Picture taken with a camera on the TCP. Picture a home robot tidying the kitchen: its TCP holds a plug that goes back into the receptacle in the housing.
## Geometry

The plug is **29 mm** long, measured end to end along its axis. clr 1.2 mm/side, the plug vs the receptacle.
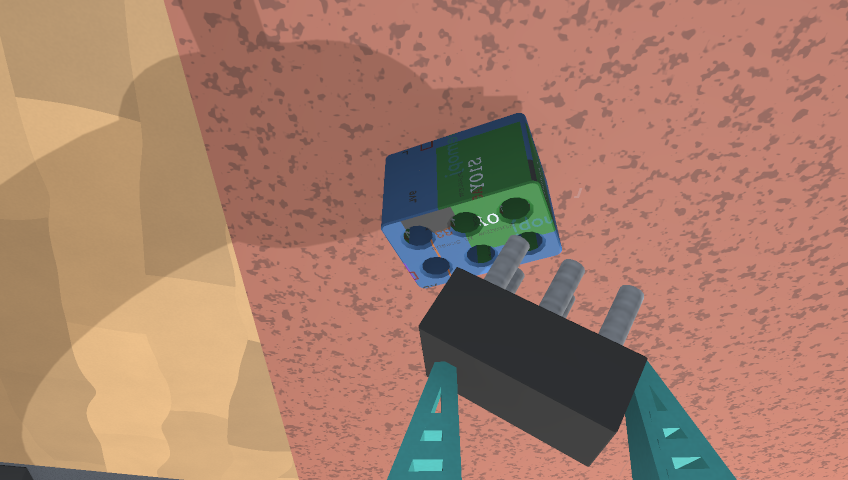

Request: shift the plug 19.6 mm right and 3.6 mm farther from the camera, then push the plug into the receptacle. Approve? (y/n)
No. That move goes the wrong way. Tilt the plug's tail end 33° right and 4° closer to the camera, pivoting on its leading end. Twist it 21° counterclockwise, as seen from its tail end. Move the plug 19.6 mm left and 3.6 mm farther from the camera. Then guide it straight in.
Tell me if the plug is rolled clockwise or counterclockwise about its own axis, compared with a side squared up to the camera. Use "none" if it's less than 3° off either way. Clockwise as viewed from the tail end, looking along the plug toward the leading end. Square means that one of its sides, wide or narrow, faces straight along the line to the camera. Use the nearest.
counterclockwise
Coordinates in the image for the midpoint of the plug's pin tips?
(569, 281)
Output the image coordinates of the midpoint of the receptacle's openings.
(473, 240)
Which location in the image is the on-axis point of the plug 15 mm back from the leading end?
(538, 339)
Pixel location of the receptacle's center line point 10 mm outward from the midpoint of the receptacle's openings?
(476, 272)
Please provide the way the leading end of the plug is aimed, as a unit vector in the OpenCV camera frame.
[0.52, -0.73, 0.45]
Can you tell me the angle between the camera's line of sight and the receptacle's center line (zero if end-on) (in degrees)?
47
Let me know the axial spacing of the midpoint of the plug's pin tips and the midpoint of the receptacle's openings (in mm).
18.8
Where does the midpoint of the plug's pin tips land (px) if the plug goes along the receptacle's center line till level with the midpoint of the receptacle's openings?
(554, 218)
